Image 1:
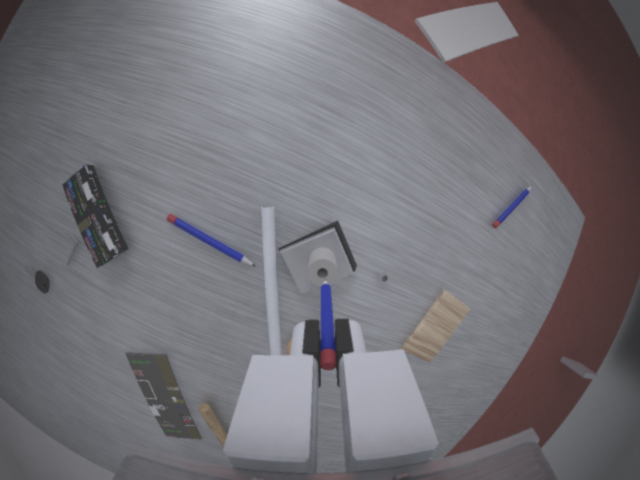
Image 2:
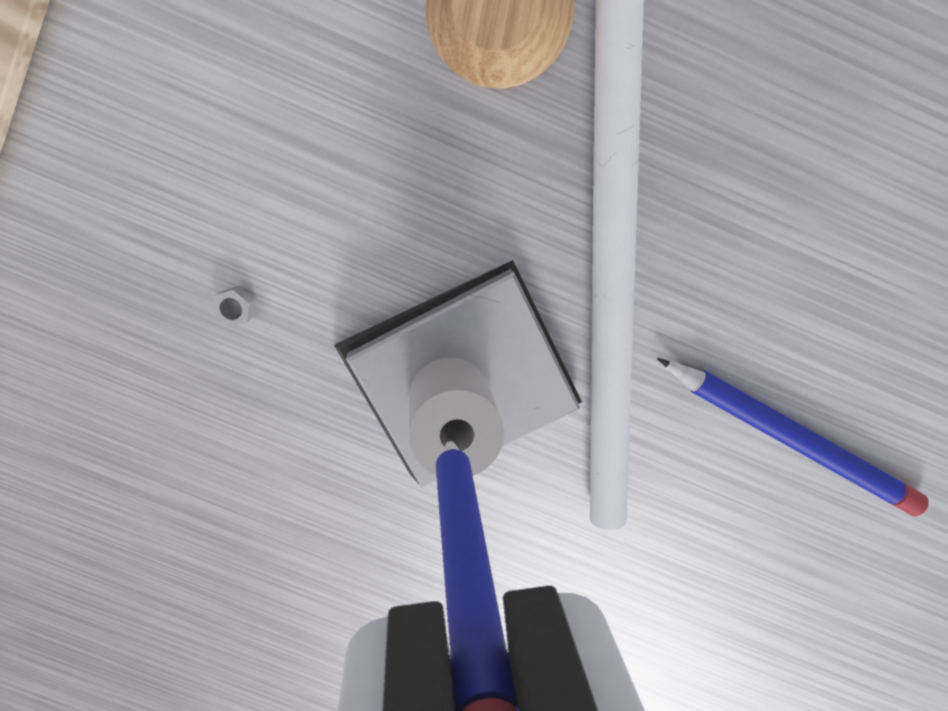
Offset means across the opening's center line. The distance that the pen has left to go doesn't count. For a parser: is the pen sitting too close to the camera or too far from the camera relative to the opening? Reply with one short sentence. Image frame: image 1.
It is too far from the camera.
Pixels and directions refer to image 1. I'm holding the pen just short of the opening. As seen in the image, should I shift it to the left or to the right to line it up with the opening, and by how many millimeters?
To the left, 2.0 mm
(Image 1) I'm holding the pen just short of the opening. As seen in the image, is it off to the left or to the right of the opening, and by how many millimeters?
To the right, 2.0 mm
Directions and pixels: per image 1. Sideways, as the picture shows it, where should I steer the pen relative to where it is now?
Further left
